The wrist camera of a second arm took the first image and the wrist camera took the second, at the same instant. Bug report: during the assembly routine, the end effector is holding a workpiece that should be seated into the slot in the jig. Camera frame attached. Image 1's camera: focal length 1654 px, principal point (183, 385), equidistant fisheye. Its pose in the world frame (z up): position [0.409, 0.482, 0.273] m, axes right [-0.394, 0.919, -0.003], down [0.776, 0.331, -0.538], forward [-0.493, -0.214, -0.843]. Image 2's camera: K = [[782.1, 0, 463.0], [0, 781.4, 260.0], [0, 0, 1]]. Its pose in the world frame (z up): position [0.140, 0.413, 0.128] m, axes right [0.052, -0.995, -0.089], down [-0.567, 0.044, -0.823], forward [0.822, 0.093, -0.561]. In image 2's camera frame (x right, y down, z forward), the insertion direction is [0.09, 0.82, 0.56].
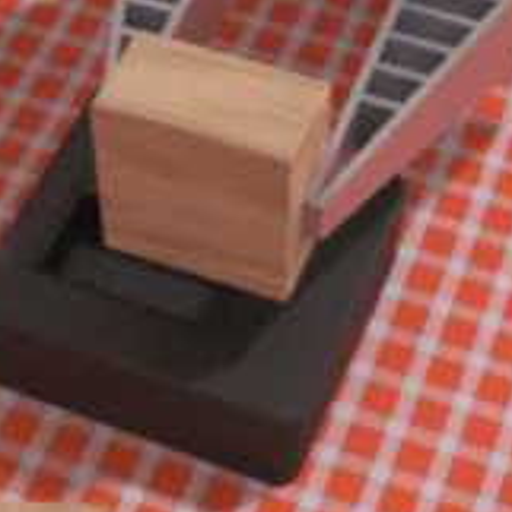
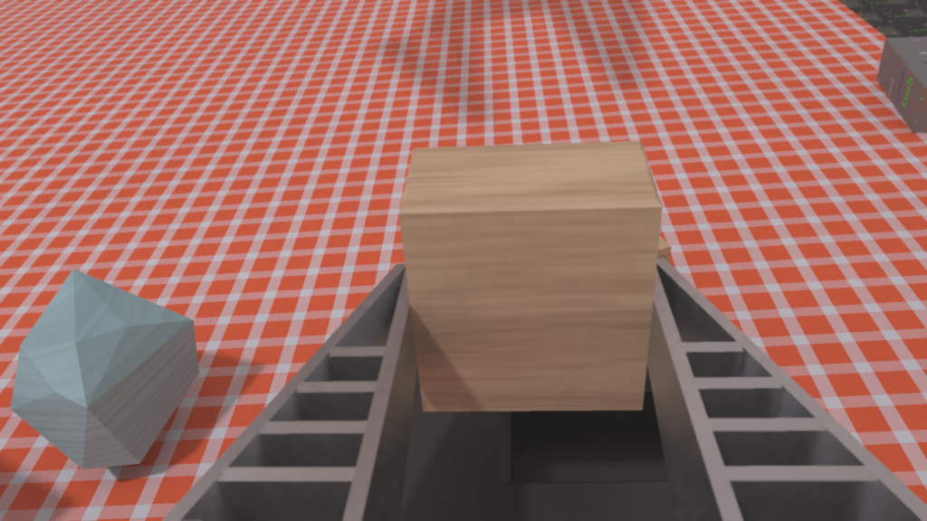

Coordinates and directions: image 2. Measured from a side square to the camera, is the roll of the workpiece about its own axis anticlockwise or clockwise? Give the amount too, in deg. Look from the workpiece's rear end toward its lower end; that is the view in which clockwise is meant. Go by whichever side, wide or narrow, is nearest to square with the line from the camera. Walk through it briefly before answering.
Across its lower end, its midline runs from (431, 373) to (630, 371)
Square to the camera, that would run from (431, 372) to (630, 372)
So it's rolled about 1° anticlockwise
Final answer: 1 degree anticlockwise
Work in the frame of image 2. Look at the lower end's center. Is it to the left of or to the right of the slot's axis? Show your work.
Lower end at (530, 372), slot at (613, 426)
Gap along the axis ≈ 12.8 mm
Pushed straight in, it lands at (533, 425)
Its miss has a component of 80.1 px to the left
Scale that way ≈ 5.7 px/mm
Offset = 80.1 / 5.7 = 14.1 mm
Final answer: left
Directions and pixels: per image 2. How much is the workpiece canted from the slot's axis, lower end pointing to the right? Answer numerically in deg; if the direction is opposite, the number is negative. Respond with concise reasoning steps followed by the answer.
Lower end at (530, 372)
30 mm back along its center line: (528, 221)
If it were straight, that would be at (521, 221)
The difference has a component of 6.3 px to the right
At about 6.79 px/mm, that's 6.3 / 6.79 = 0.9 mm
Its rear end leans asin(0.9 / 30) = 2° that way, so its lower end points to the left
Final answer: -2
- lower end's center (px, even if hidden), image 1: (215, 236)
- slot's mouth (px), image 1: (146, 252)
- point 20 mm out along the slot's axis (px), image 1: (144, 185)
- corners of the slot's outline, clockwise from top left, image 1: (82, 185), (256, 242), (214, 324), (36, 263)
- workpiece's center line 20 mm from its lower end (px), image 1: (213, 164)
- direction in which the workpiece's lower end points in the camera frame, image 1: [0.03, 0.55, 0.84]
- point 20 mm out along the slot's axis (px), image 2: (615, 339)
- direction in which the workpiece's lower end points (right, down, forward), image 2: [0.06, 0.82, 0.56]
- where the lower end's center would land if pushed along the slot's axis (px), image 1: (214, 278)
